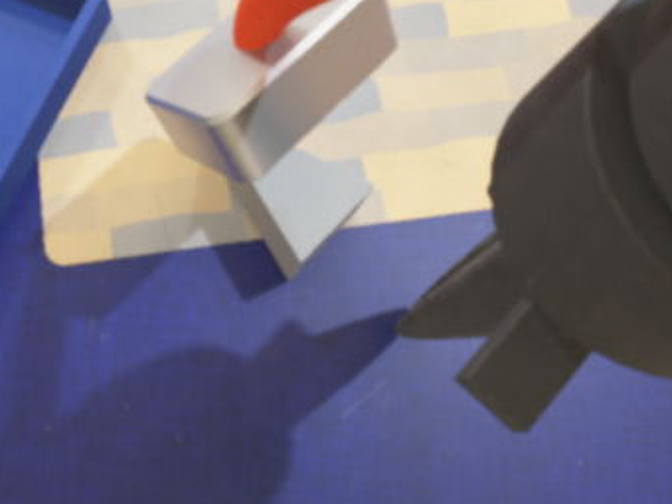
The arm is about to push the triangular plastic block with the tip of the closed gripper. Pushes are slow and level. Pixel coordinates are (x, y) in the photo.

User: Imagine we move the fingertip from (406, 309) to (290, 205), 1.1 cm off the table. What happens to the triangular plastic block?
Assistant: It slides along with almost no turn.
